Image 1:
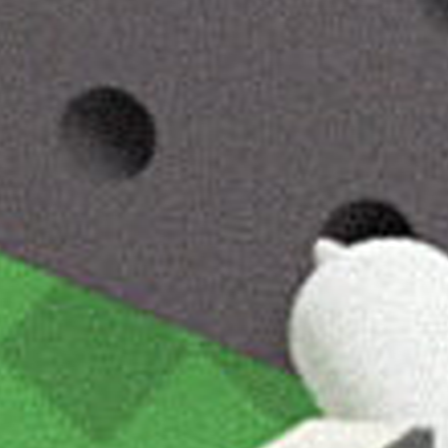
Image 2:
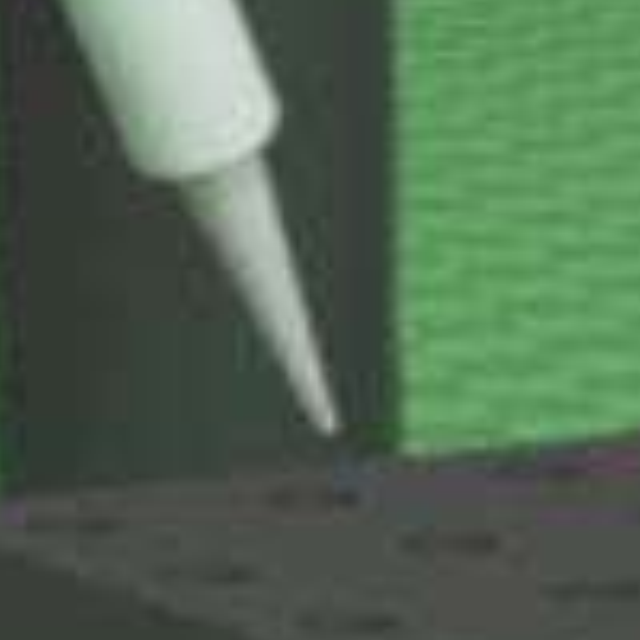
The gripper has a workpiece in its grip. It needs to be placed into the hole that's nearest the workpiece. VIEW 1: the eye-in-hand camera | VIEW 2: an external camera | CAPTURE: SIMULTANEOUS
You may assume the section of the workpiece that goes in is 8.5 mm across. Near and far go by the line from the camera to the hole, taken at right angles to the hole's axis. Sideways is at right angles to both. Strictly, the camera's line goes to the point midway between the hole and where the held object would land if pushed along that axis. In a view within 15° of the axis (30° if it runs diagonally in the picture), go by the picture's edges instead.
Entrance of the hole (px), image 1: (368, 245)
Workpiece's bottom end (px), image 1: (324, 249)
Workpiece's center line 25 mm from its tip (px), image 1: (368, 306)
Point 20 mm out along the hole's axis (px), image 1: (283, 283)
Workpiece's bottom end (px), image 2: (326, 427)
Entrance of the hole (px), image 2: (311, 498)
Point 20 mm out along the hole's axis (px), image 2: (308, 291)
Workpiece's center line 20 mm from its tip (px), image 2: (255, 257)
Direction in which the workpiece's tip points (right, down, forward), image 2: [0.22, 0.78, 0.59]
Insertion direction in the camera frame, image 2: [-0.03, 0.97, 0.22]
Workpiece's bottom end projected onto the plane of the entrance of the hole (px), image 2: (327, 496)
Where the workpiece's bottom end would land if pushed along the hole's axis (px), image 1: (351, 238)
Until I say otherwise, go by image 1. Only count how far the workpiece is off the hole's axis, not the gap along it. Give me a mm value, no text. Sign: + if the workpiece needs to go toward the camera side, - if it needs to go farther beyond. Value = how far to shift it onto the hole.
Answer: 1
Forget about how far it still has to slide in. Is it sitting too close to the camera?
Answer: No
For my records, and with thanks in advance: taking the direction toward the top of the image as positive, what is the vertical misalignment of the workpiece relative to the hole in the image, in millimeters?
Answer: +1 mm
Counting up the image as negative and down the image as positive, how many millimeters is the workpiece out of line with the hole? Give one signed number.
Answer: -1 mm
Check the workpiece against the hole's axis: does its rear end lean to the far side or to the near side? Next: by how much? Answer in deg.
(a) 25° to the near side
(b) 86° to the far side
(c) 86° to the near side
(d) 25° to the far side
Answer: a
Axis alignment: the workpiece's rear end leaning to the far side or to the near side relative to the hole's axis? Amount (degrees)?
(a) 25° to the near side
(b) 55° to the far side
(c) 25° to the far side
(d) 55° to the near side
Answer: a
